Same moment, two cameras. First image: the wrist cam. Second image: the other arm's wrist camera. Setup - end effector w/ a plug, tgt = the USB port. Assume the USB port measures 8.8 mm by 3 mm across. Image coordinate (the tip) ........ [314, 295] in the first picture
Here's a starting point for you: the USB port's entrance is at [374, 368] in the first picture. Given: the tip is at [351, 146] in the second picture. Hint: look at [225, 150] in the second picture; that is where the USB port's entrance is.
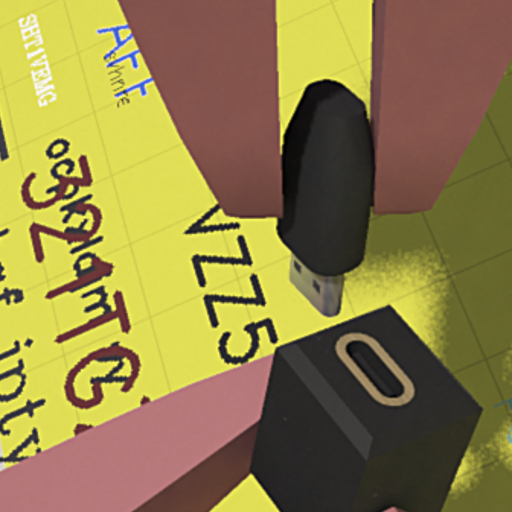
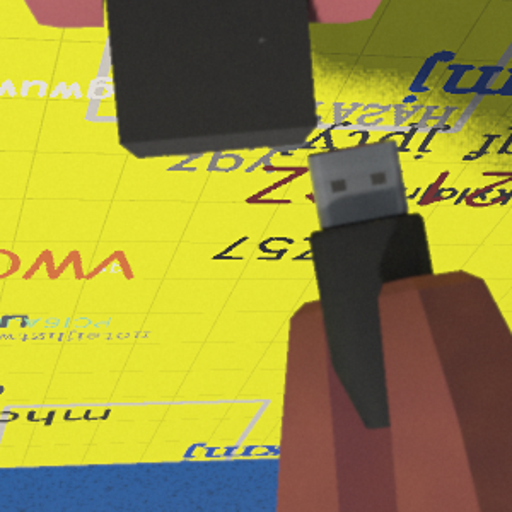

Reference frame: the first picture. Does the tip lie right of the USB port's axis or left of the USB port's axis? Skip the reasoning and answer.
left
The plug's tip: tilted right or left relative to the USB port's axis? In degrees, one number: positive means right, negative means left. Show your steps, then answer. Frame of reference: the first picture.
Tip at [314, 295]
20 mm back along its center line: [330, 145]
If it were straight, that would be at [347, 153]
The difference has a component of 19.1 px left
At about 10.14 px/mm, that's 19.1 / 10.14 = 1.9 mm
Its tail end leans asin(1.9 / 20) = 5° that way, so its tip points right
Final answer: +5
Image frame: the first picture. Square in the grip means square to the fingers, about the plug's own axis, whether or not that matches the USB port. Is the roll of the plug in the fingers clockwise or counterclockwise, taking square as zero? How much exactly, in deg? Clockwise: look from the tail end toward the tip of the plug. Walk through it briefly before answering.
Across its tip, its midline runs from [304, 299] to [323, 292]
Square in the fingers, that would run from [302, 295] to [325, 296]
So it's rolled about 32° counterclockwise
Final answer: counterclockwise, 32°
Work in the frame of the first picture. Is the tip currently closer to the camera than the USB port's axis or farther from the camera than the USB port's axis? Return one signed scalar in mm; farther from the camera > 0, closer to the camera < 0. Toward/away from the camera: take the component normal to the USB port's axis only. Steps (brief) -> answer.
The first picture: tip at [314, 295], USB port at [374, 368]
The second picture: tip at [351, 146], USB port at [225, 150]
Let g be the gap along the axis, d the offset away from the first picture's camera, and s the offset to the right in the first picture
s ≈ -8.4 mm
In the first picture it looks 5.8 mm out along the axis: 0.69 g + 0.72 d + 0.03 s = 5.8
In the second picture it looks 0.7 mm out along the axis: 1.0 g = 0.7
Solving: g = 0.7 mm, d = 7.7 mm
Final answer: +7.7
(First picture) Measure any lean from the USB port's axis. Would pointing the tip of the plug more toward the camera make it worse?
Yes
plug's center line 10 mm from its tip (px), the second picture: [370, 254]
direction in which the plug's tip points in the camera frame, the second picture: [-0.18, -0.98, -0.02]
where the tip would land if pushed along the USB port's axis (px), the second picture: [350, 139]
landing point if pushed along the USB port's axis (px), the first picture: [313, 299]
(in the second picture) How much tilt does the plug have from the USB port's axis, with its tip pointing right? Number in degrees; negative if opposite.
-5
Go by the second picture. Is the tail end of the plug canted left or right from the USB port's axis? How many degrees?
right, 5°
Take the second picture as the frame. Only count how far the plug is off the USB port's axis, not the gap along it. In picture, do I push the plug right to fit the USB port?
No
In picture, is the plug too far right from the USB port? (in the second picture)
Yes
